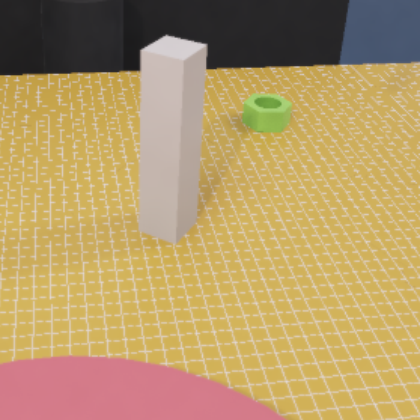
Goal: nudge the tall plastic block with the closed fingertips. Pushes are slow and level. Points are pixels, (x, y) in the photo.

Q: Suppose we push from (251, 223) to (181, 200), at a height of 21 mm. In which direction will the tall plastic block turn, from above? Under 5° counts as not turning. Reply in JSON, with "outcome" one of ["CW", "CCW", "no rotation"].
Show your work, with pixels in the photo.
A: In the photo, it goes mostly left.
The center of mass is at (171, 143). Projected to the push's height, it's at (169, 196).
The push's line passes through the center of mass.
Pushing left, through the center of mass, slides it with almost no turn.
Answer: {"outcome": "no rotation"}
